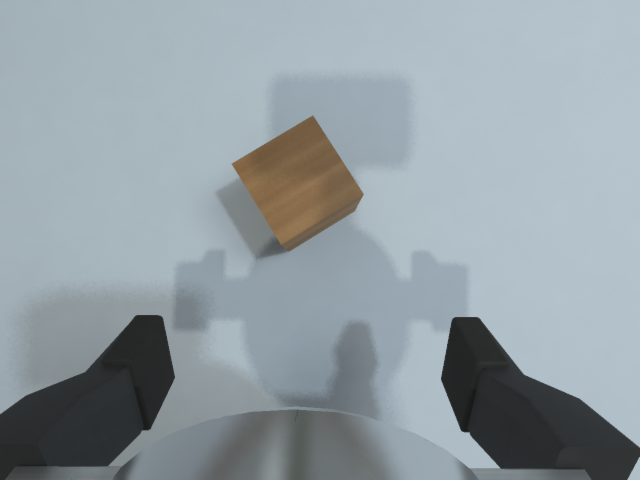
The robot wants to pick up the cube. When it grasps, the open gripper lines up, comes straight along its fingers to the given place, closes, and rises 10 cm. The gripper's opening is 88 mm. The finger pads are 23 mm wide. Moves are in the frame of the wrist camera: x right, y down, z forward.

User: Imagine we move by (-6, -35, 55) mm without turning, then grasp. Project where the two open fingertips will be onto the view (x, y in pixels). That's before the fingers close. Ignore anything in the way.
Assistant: (204, 238) and (391, 239)

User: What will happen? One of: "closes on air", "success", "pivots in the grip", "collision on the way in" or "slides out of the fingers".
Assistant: slides out of the fingers
